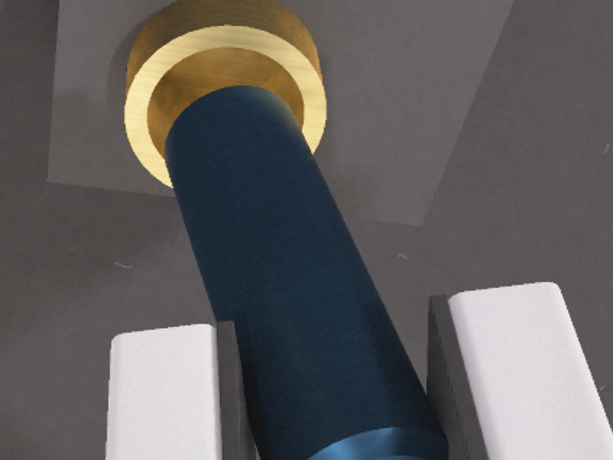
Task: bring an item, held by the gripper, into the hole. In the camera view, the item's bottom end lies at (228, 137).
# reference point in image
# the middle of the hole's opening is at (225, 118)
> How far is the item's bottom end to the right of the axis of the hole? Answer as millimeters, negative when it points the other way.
+0.1

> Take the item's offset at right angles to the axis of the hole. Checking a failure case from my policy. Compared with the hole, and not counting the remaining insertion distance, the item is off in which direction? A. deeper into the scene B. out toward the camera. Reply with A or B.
B

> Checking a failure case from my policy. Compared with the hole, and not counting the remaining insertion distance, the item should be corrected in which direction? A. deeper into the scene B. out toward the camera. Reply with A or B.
A

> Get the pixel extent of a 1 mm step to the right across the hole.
7.8

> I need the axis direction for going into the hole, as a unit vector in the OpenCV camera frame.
[-0.02, -0.75, 0.66]

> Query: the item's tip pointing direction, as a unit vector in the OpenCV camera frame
[-0.21, -0.75, 0.63]

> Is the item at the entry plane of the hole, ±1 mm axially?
No

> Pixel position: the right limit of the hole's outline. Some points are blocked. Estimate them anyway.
(304, 112)

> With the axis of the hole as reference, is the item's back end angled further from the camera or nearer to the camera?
Further

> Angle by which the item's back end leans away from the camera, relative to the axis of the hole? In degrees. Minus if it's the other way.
+2

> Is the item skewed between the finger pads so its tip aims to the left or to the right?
Left

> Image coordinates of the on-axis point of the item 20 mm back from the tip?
(269, 242)

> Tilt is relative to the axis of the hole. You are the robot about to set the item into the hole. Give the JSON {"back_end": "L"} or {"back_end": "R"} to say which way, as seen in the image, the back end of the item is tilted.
{"back_end": "R"}

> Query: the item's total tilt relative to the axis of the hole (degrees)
11

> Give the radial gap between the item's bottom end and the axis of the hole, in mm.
0.8
